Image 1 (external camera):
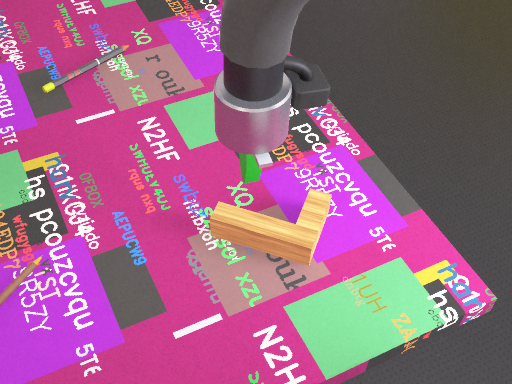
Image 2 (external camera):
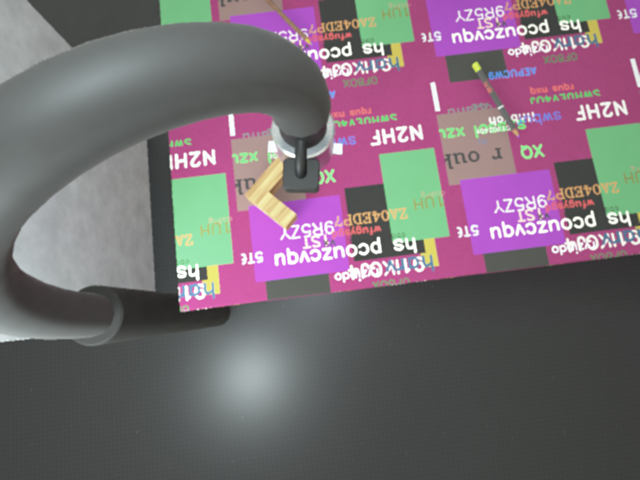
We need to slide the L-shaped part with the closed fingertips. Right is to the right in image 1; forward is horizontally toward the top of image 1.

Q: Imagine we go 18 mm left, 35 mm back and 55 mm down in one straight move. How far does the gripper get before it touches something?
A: About 30 mm
